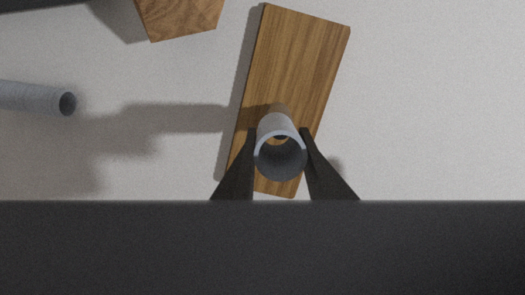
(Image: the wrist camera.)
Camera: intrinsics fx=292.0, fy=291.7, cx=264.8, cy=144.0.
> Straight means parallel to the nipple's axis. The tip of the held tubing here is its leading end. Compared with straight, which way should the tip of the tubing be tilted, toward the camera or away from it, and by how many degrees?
Toward the camera, 8°
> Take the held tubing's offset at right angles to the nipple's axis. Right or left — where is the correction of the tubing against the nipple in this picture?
Right
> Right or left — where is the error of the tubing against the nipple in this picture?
Left
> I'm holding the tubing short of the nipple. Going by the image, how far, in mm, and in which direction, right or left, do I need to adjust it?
2.6 mm, right
